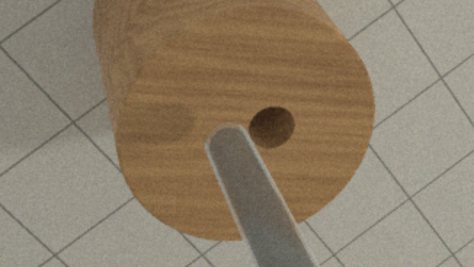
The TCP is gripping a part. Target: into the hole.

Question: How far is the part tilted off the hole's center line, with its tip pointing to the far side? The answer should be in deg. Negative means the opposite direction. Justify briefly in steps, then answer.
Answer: If it were straight, the part would be seen about 31° from end-on
It's seen about 27° from end-on
Its tail end leans 31 - 27 = 4° to the near side, so its tip points to the far side
Answer: 4
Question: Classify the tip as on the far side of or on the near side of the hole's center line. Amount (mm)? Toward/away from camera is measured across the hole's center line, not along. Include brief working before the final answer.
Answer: Tip at (226, 141), hole at (271, 127)
Gap along the axis ≈ 10.2 mm
Pushed straight in, it lands at (216, 116)
Its miss has a component of 33.6 px to the near side
Scale that way ≈ 4.55 px/mm
Offset = 33.6 / 4.55 = 7.4 mm
Answer: Near side, 7.4 mm
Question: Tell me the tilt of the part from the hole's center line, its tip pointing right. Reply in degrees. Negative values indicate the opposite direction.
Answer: -2
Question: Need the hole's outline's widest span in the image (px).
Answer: 48 px
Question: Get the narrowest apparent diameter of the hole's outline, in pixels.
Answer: 40 px
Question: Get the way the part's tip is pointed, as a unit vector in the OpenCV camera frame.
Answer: [-0.33, -0.29, 0.90]
